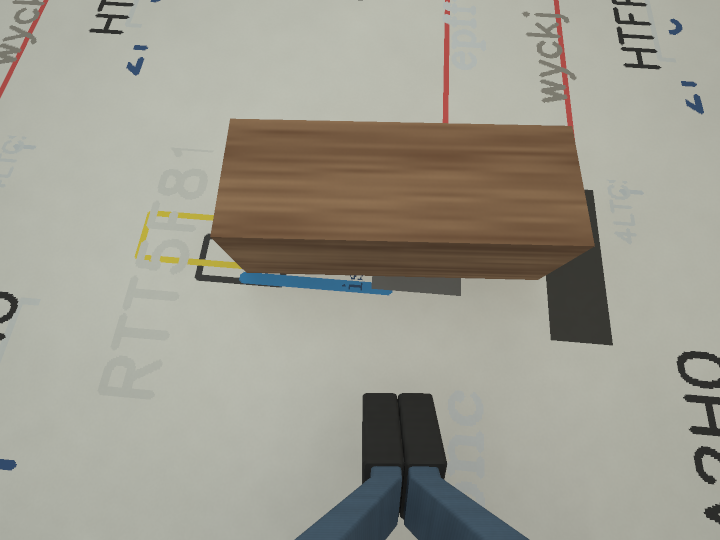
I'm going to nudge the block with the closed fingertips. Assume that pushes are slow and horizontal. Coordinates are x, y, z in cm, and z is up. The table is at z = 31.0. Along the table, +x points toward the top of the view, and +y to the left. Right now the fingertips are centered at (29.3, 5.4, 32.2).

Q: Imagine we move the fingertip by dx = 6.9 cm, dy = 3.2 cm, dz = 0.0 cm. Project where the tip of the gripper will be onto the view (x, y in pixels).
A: (294, 201)

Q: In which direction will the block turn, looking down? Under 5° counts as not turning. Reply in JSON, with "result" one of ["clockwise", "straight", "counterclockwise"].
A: {"result": "clockwise"}
